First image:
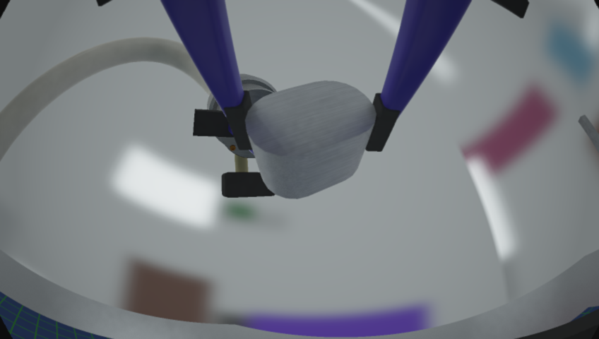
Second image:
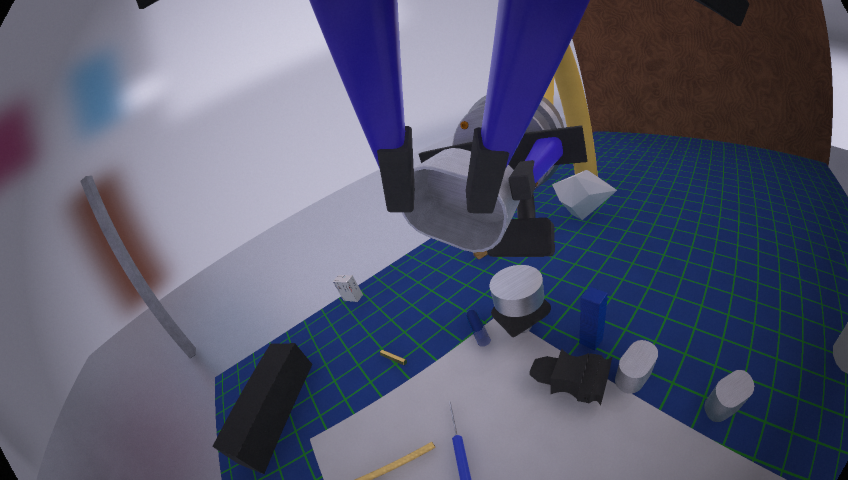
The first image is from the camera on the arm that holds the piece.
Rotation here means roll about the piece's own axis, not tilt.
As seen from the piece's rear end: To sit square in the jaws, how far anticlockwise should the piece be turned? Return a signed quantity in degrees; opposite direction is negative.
-25
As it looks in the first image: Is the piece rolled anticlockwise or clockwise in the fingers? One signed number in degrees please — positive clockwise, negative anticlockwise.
-25
